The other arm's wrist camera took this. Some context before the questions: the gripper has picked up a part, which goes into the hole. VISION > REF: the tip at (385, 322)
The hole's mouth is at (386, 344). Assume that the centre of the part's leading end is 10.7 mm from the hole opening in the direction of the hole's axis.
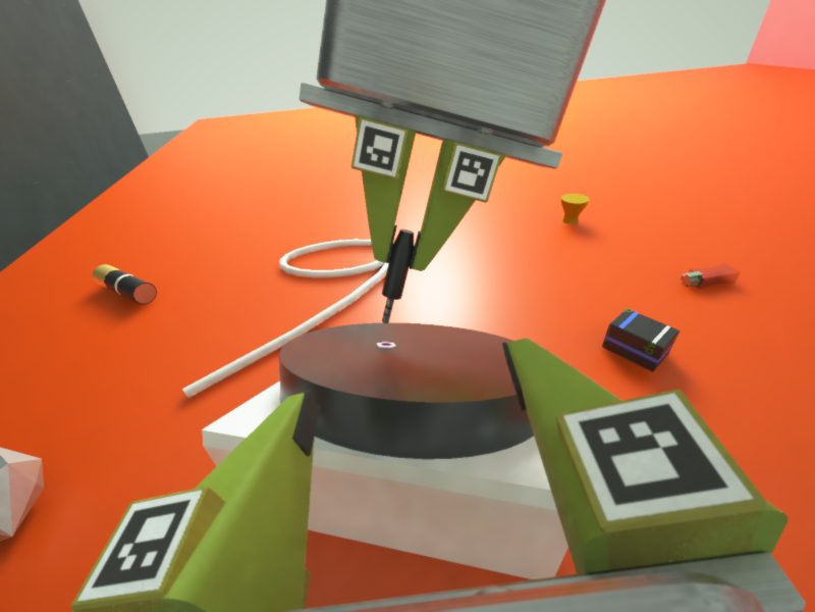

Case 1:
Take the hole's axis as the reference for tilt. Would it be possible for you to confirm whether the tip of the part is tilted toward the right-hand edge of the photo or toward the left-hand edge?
It is tilted toward the left-hand edge.
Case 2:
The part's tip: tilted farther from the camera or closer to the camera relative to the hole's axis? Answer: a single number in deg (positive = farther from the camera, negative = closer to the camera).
13
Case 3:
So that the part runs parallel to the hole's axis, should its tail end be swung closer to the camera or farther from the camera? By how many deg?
Farther, 13°
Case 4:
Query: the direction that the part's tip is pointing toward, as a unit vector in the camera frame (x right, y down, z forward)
[-0.23, 0.89, 0.39]
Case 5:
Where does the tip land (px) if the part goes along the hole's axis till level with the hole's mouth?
(384, 344)
